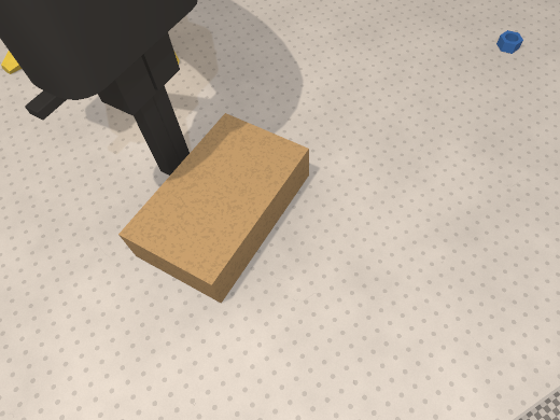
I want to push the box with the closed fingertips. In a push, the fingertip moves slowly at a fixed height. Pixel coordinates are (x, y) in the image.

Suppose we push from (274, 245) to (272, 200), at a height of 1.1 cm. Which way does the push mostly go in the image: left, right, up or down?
up

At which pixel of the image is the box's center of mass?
(223, 201)

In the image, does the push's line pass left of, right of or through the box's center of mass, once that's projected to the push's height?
Right of it

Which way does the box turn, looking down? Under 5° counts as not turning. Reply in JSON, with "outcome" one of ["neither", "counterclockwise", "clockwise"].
{"outcome": "counterclockwise"}
